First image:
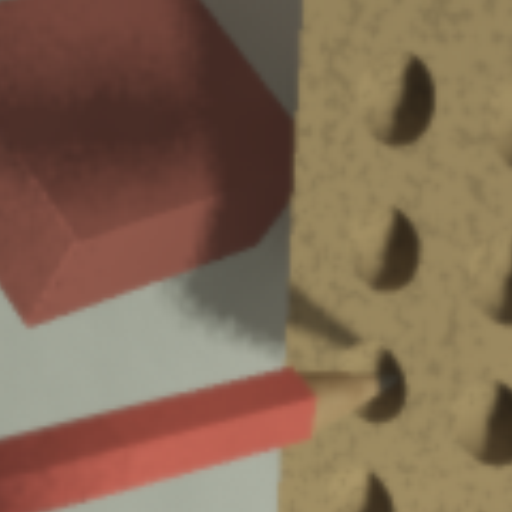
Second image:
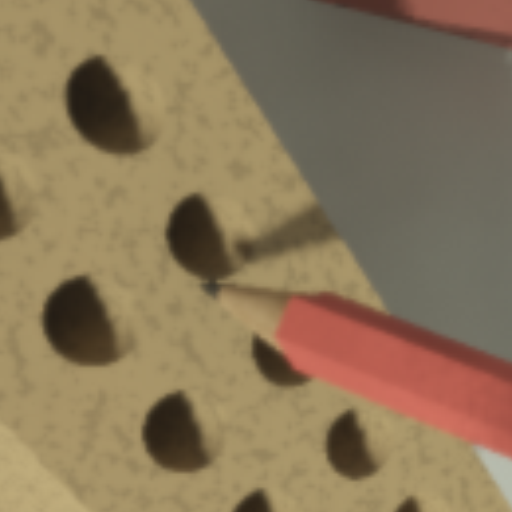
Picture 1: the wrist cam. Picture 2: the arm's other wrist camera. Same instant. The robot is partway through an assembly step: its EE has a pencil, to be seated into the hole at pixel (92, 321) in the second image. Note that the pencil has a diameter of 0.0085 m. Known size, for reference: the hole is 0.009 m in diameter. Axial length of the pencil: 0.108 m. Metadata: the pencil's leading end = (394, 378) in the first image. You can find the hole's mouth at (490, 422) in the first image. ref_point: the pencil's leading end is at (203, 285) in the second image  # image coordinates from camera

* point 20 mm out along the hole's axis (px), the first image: (345, 489)
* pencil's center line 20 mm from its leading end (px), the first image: (250, 416)
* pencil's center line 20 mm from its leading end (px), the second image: (346, 343)
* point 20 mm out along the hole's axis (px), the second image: (221, 366)
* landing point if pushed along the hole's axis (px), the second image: (190, 281)
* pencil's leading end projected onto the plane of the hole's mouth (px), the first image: (408, 372)

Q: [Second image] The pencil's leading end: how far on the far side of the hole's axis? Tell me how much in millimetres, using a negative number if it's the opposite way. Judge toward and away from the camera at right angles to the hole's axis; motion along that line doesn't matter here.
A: 7.7

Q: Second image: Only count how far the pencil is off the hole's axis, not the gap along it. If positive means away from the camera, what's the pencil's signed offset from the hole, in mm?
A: +7.7 mm

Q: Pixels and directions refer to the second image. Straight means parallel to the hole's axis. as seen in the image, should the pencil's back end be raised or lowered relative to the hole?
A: it should be raised.

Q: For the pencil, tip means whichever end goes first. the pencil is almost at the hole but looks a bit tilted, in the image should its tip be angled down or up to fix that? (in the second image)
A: its tip should be angled down.

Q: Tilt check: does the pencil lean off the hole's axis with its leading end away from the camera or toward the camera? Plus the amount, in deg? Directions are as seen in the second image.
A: toward, 6°

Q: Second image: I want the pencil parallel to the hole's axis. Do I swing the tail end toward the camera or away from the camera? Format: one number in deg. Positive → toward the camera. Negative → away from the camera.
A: 6

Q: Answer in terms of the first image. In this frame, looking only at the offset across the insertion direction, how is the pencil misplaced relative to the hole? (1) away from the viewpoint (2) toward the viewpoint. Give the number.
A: 1

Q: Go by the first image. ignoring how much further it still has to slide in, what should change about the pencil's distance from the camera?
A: make it closer
